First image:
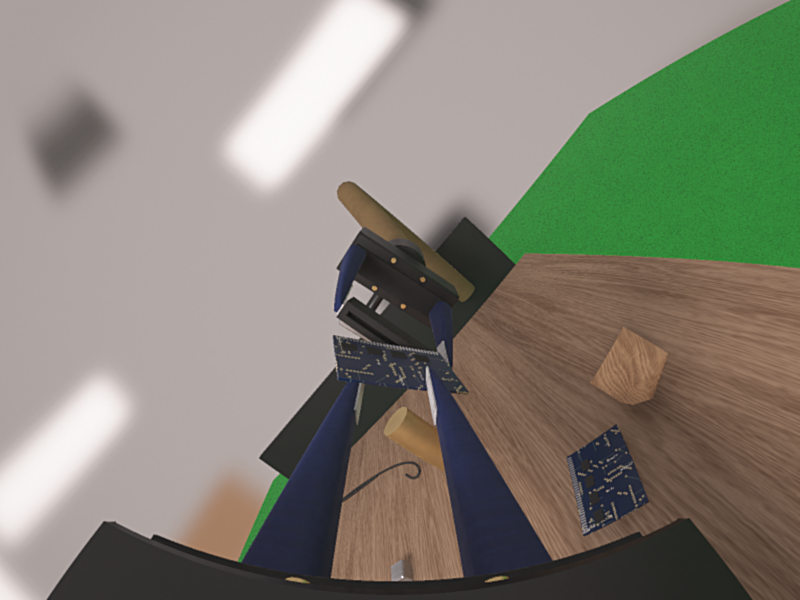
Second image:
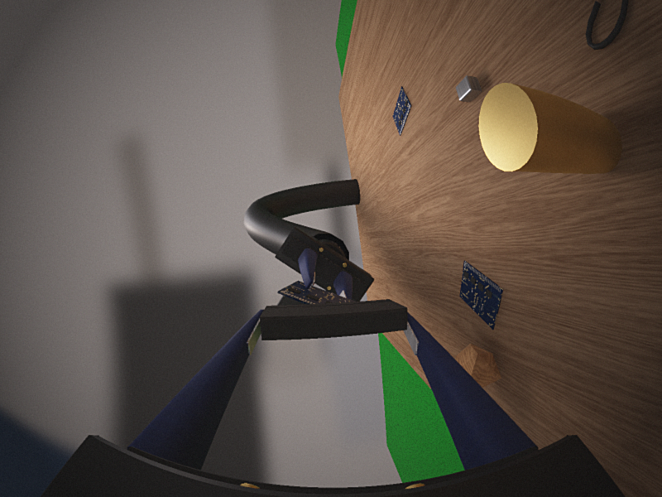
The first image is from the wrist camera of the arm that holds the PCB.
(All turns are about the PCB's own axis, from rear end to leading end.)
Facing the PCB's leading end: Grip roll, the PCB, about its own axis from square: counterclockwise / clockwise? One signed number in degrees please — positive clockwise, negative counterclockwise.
-16.7

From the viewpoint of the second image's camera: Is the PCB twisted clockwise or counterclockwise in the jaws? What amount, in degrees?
Counterclockwise, 16.7°

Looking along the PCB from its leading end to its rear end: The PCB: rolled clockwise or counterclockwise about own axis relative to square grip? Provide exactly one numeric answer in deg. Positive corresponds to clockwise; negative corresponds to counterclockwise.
-16.7

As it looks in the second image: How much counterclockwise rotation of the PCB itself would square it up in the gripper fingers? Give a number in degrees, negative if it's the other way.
-16.7
